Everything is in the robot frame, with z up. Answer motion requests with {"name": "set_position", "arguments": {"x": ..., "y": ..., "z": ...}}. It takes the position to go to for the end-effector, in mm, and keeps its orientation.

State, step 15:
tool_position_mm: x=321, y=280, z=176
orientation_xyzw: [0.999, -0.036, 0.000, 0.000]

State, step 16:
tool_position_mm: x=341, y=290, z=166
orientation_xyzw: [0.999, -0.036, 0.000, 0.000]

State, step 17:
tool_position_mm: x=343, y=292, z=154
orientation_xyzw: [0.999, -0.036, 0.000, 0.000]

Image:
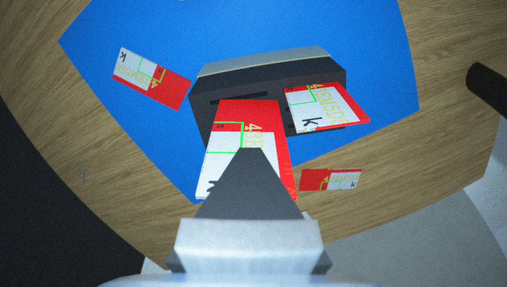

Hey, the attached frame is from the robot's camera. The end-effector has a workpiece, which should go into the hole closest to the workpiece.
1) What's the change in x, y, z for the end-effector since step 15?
x=22, y=12, z=-22
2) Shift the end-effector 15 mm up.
{"name": "set_position", "arguments": {"x": 343, "y": 292, "z": 169}}
